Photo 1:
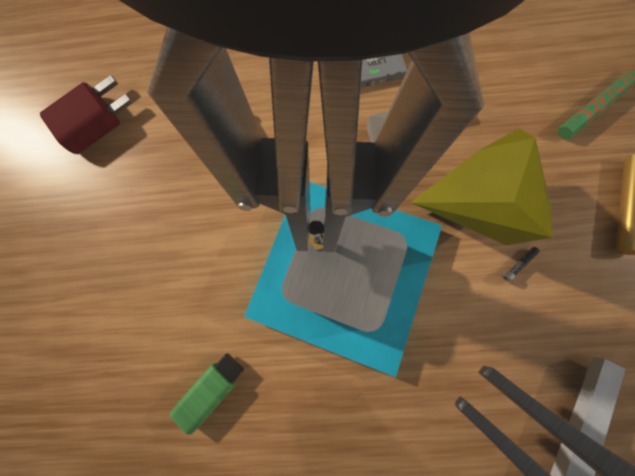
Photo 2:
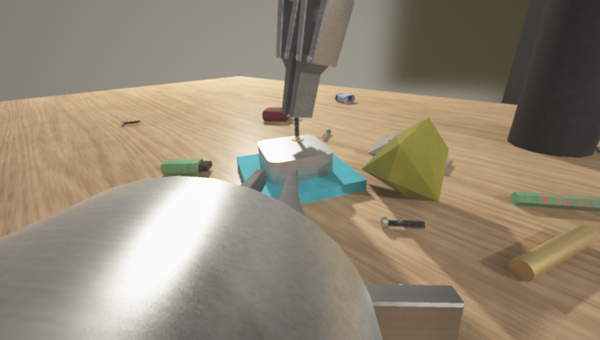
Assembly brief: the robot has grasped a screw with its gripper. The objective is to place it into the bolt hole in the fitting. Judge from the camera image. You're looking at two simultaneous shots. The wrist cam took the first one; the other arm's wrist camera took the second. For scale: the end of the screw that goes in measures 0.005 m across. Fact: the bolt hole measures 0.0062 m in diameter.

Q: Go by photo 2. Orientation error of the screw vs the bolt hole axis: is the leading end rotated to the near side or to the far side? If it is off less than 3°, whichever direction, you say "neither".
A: neither
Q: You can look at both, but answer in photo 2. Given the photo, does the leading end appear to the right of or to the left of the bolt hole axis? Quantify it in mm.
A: left, 0.3 mm
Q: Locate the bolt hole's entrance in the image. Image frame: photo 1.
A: (319,239)
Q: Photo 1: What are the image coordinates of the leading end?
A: (319,239)
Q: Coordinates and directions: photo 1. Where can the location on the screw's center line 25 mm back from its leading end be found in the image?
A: (316,229)
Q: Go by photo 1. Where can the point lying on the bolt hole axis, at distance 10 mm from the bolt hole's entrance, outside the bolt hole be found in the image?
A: (318,235)
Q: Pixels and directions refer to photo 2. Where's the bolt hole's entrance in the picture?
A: (297,137)
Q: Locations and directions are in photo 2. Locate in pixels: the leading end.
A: (297,136)
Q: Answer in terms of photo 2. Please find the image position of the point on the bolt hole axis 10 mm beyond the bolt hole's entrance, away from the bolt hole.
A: (297,128)
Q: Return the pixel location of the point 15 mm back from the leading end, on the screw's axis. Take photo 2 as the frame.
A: (296,121)
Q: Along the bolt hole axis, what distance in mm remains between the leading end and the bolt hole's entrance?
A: 1.8 mm
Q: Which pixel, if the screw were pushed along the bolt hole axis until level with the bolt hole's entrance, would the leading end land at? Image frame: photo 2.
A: (297,138)
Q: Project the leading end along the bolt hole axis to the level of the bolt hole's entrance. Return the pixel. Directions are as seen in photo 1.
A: (319,239)
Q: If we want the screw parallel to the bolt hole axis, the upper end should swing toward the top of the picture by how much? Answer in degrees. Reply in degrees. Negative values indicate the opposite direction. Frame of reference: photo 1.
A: 0
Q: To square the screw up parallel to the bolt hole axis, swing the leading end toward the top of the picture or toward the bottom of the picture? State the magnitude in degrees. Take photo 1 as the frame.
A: 0°
